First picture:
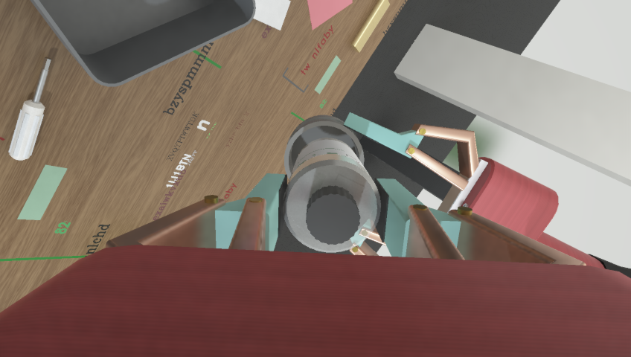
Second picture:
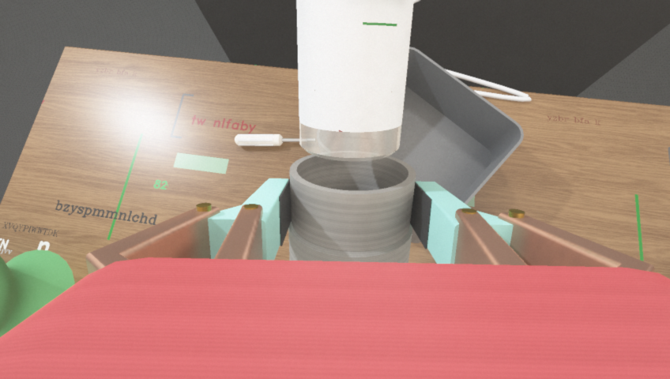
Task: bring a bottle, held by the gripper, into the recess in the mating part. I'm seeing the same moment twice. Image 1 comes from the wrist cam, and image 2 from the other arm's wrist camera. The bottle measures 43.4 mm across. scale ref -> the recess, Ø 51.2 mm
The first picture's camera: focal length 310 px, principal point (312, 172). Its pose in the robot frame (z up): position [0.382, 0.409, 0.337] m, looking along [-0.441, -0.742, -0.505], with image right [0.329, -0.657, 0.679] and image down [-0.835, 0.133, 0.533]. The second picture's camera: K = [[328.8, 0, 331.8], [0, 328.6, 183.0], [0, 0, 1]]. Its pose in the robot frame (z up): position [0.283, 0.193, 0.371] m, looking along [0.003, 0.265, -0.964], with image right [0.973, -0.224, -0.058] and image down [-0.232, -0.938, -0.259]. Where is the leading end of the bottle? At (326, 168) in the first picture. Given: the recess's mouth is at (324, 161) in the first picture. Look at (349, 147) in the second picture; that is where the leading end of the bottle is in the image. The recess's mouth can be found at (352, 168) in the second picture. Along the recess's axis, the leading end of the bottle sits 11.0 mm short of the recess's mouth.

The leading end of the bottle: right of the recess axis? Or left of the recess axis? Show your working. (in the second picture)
Leading end at (349, 147), recess at (352, 168)
Gap along the axis ≈ 11.0 mm
Pushed straight in, it lands at (348, 170)
Its miss has a component of 3.8 px left
Scale that way ≈ 2.18 px/mm
Offset = 3.8 / 2.18 = 1.7 mm
Answer: Left
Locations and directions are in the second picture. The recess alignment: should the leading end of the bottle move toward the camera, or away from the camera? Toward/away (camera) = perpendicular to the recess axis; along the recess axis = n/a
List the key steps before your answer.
Leading end at (349, 147), recess at (352, 168)
Gap along the axis ≈ 11.0 mm
Pushed straight in, it lands at (348, 170)
Its miss has a component of 2.1 px toward the camera
Scale that way ≈ 0.74 px/mm
Offset = 2.1 / 0.74 = 2.8 mm
Answer: Away
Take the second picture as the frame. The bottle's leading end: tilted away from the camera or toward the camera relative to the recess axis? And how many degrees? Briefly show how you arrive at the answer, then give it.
If it were straight, the bottle would be seen about 74° from end-on
It's seen about 74° from end-on
Its back end leans 74 - 74 = 0°
Answer: 0°
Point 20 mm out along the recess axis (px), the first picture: (324, 167)
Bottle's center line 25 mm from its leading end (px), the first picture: (327, 177)
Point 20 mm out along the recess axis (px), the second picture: (354, 125)
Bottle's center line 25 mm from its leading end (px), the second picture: (351, 88)
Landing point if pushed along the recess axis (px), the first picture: (326, 165)
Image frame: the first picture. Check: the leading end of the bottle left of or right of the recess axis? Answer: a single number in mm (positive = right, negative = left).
+1.7
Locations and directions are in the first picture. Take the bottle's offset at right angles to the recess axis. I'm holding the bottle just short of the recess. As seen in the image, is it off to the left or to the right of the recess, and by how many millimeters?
To the right, 1.7 mm
